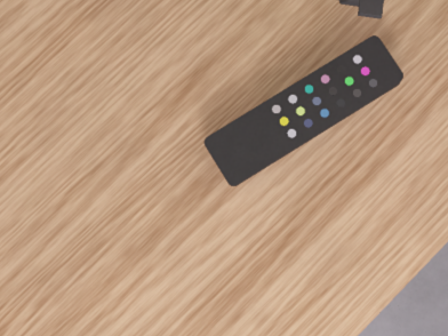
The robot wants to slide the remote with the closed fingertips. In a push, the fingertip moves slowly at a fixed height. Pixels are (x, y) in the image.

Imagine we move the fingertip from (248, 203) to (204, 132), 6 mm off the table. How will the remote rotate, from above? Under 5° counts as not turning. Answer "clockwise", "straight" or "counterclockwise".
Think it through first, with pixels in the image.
In the image, it goes mostly up.
The center of mass is at (304, 110).
The push's line passes left of the center of mass.
Pushing up, left of the center of mass, turns it clockwise.
Answer: clockwise
